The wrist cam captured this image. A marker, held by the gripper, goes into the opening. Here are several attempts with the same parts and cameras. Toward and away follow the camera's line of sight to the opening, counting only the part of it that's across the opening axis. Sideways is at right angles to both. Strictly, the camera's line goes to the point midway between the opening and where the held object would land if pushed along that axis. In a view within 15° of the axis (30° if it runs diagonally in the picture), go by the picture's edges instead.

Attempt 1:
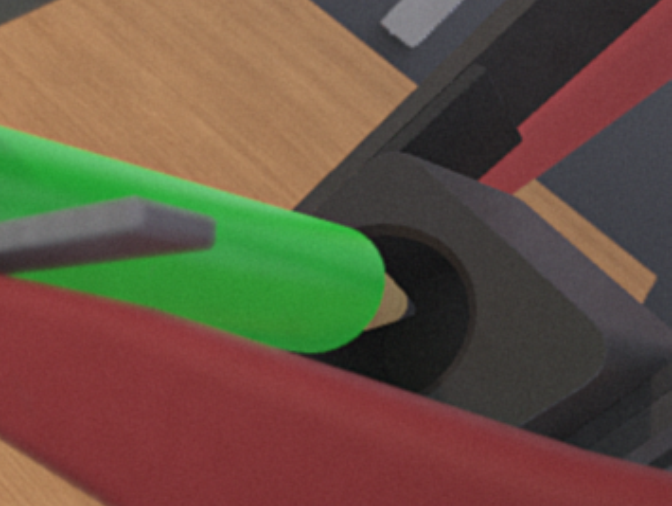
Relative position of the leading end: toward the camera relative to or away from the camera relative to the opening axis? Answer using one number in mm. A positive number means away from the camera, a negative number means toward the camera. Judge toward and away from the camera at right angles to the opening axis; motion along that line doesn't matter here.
-5.3

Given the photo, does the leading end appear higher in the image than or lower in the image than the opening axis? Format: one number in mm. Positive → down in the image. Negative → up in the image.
-2.2

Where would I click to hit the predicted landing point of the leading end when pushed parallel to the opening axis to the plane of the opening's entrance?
x=415, y=311

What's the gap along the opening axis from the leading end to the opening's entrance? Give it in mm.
1.6 mm

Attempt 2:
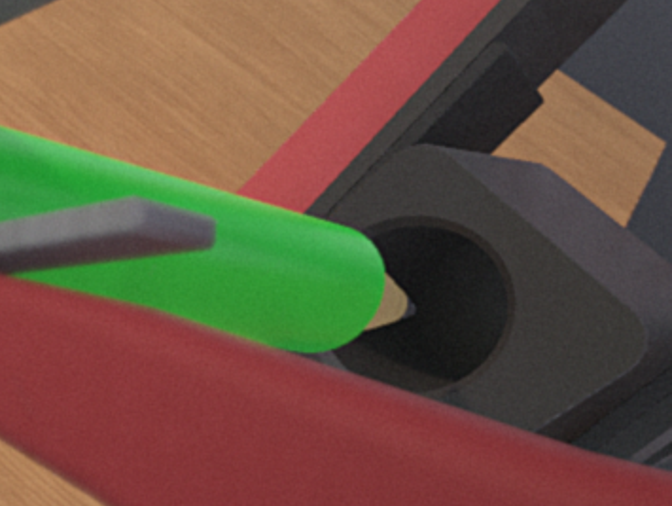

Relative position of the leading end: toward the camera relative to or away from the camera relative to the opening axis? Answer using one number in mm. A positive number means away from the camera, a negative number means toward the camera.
-5.0

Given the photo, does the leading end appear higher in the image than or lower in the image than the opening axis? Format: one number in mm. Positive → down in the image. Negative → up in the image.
0.0

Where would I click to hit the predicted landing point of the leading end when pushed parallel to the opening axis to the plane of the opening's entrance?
x=447, y=309

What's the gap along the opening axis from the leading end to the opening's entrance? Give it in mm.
9.1 mm

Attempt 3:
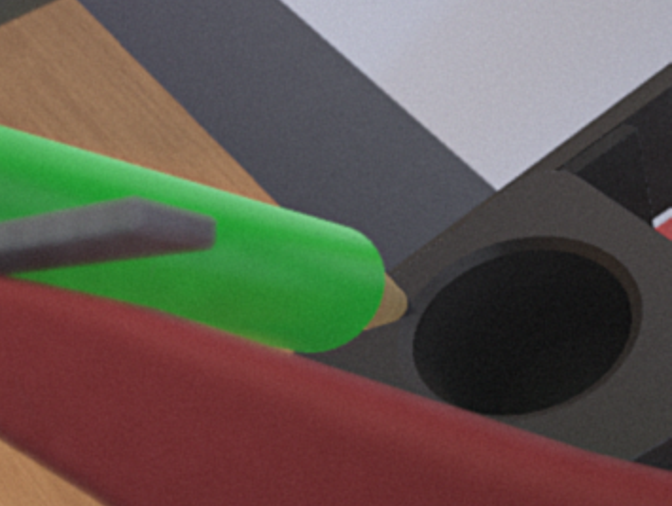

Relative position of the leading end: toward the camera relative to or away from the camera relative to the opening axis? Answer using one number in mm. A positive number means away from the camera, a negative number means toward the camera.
2.5

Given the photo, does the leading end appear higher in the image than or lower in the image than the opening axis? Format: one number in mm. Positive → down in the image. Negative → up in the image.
5.1

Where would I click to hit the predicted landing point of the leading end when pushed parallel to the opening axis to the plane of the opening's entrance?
x=453, y=345

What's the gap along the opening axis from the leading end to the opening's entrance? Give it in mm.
11.2 mm

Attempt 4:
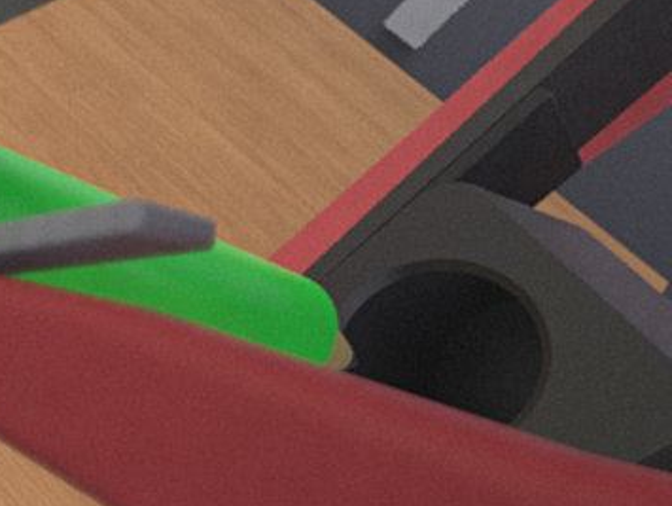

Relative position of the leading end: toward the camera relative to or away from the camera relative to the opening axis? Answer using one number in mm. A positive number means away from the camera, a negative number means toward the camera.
7.3

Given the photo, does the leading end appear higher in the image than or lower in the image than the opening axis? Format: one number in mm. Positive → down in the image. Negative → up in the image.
1.6

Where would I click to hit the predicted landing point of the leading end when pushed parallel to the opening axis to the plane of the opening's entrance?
x=356, y=362

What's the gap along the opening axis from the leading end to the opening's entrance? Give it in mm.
0.9 mm

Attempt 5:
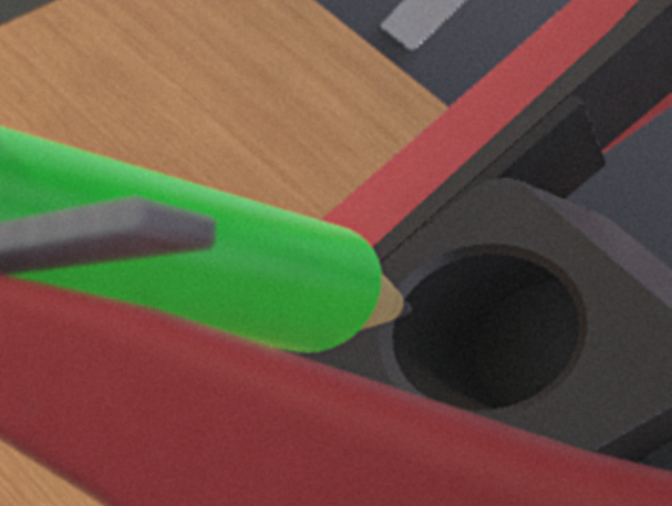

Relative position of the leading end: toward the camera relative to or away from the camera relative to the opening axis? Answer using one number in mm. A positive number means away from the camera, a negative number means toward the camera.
-3.0

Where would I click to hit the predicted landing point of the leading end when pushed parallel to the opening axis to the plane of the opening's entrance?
x=502, y=331

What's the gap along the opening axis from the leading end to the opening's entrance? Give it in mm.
25.2 mm

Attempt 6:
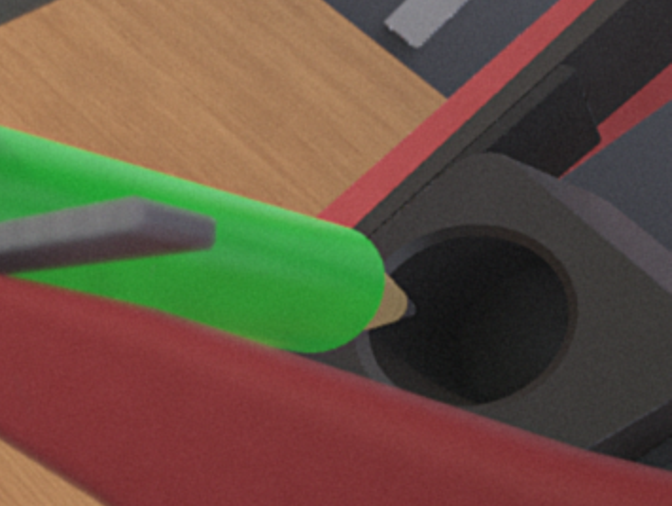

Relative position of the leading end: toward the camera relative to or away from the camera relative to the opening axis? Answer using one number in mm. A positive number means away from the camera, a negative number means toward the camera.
0.0

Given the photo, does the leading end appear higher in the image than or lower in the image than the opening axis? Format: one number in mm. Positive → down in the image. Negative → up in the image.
0.0

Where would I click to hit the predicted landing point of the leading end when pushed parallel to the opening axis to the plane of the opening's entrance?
x=455, y=320

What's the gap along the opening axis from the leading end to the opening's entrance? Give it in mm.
11.2 mm

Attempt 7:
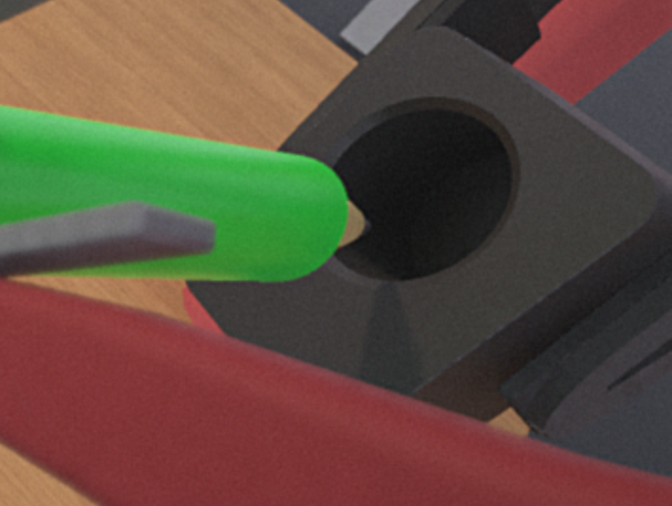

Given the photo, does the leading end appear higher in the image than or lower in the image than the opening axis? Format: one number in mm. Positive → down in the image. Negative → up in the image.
4.9

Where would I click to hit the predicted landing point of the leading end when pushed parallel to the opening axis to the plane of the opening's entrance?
x=385, y=233

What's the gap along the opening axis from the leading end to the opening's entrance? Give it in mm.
5.1 mm
